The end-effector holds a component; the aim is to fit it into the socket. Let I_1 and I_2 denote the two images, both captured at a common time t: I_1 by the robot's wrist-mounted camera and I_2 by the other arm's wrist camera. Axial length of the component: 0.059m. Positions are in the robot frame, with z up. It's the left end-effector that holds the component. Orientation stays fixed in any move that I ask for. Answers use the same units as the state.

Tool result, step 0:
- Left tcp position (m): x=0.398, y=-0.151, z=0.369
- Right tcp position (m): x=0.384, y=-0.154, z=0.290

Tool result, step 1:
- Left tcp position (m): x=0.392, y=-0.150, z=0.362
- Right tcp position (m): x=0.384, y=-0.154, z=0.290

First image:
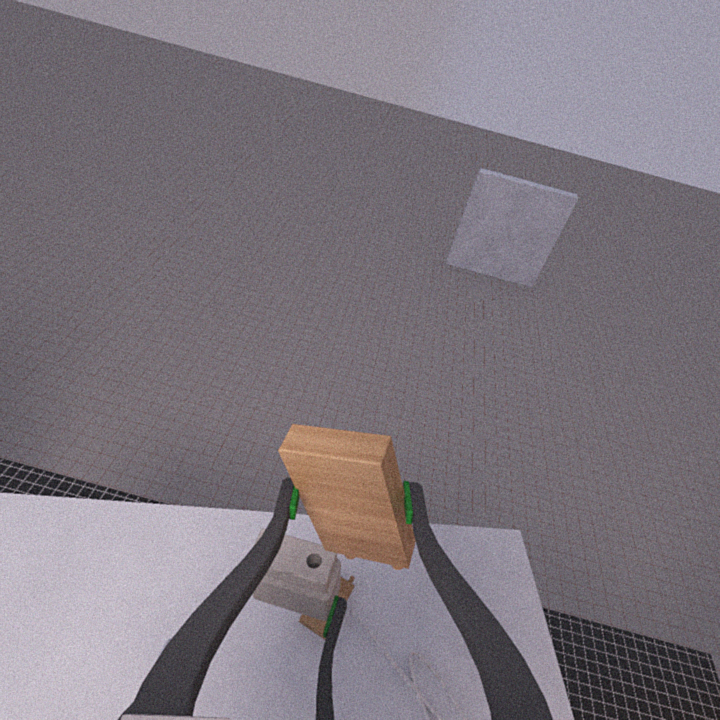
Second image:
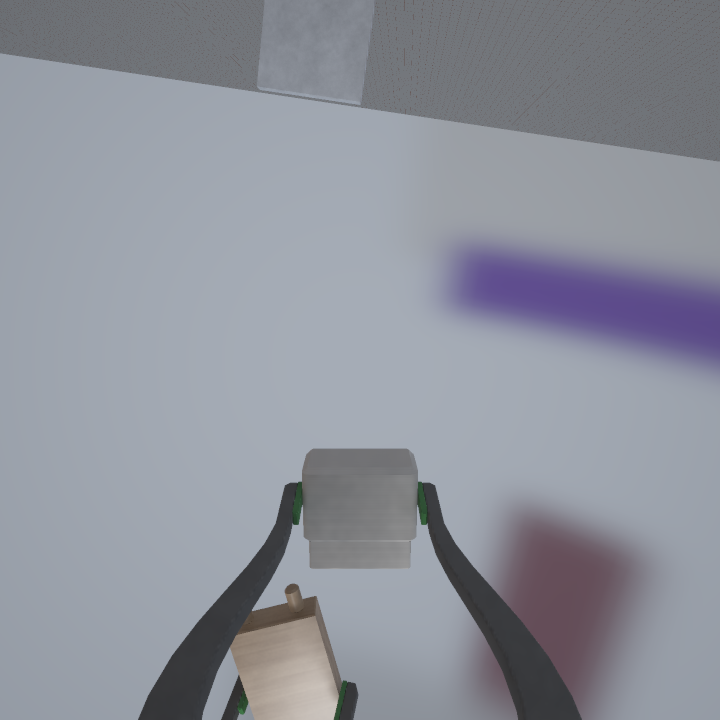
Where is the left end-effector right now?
x=0.392, y=-0.150, z=0.362
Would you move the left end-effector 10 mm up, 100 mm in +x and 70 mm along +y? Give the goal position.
x=0.492, y=-0.080, z=0.372
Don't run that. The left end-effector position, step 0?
x=0.398, y=-0.151, z=0.369
